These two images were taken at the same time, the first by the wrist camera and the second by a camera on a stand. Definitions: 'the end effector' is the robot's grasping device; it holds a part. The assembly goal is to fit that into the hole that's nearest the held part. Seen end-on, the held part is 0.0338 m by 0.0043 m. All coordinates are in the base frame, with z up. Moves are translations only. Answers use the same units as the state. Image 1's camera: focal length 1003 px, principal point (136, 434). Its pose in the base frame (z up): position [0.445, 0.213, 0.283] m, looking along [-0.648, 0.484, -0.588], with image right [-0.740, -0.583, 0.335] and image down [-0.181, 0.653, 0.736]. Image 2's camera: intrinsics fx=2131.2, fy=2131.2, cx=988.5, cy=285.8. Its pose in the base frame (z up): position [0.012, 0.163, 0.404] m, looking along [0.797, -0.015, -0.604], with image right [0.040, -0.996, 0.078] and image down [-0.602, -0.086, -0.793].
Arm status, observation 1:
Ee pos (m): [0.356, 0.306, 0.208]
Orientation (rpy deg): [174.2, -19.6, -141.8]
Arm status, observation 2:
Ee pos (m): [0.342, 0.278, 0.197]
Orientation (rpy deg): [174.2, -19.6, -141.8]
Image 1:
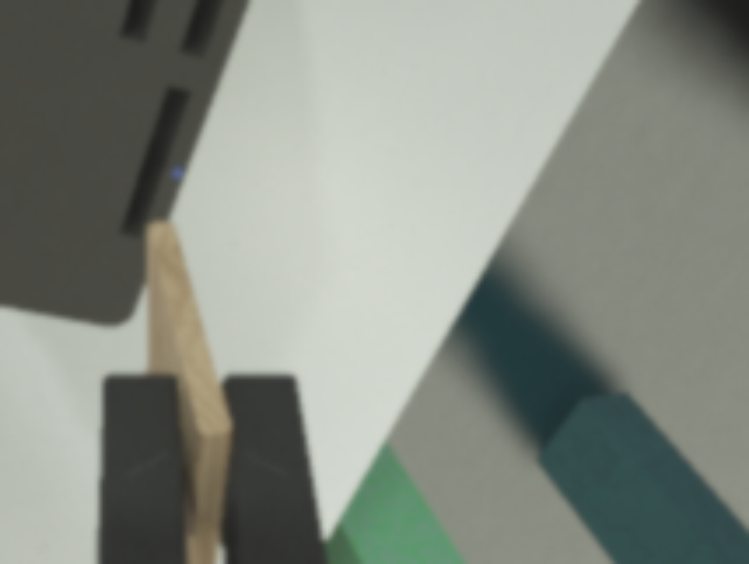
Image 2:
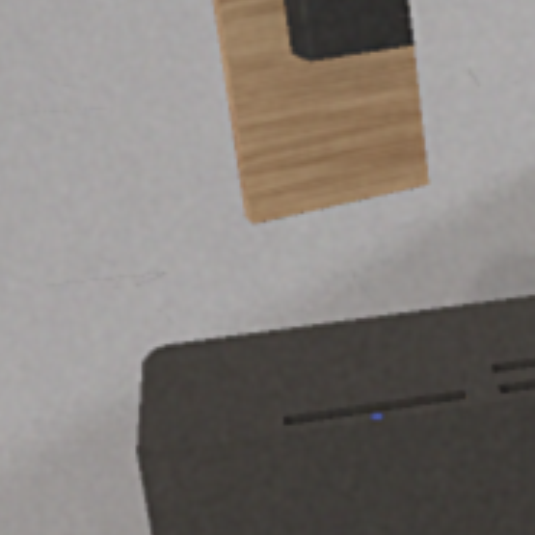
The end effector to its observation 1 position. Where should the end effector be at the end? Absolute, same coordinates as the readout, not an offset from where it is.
[0.356, 0.306, 0.208]
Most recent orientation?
[174.2, -19.6, -141.8]
